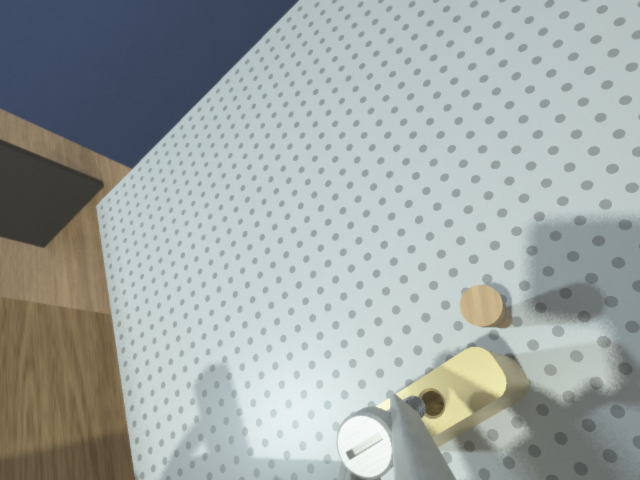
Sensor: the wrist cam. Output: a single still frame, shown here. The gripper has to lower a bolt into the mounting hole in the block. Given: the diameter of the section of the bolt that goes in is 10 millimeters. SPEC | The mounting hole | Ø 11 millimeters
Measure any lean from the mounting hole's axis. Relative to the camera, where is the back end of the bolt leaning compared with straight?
Toward the camera
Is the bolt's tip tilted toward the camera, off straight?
No.
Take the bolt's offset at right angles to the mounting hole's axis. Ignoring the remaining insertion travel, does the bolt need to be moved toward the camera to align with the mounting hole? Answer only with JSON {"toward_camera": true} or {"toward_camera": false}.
{"toward_camera": false}
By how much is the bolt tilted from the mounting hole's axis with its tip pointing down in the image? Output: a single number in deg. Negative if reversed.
-10
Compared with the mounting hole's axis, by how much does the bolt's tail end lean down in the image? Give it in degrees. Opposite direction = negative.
10
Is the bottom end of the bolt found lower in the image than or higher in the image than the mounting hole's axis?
Lower
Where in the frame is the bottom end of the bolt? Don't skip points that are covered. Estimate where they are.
(414, 407)
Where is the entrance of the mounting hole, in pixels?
(431, 403)
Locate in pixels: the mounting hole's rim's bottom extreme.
(432, 416)
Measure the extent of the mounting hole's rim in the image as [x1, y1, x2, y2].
[419, 390, 442, 416]
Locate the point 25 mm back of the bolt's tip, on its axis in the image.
(397, 420)
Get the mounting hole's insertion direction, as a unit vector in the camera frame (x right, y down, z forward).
[0.55, 0.28, 0.79]
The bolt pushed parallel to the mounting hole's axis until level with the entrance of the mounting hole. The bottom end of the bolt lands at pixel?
(433, 406)
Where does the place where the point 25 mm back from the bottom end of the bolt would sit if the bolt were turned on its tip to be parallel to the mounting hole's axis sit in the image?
(389, 408)
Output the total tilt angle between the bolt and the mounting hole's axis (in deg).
11
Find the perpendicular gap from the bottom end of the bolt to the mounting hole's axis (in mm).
1.6
